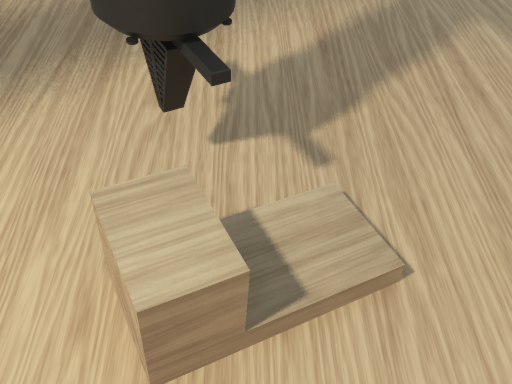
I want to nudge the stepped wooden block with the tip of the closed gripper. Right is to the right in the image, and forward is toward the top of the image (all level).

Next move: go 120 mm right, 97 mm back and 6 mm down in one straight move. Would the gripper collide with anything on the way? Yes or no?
No
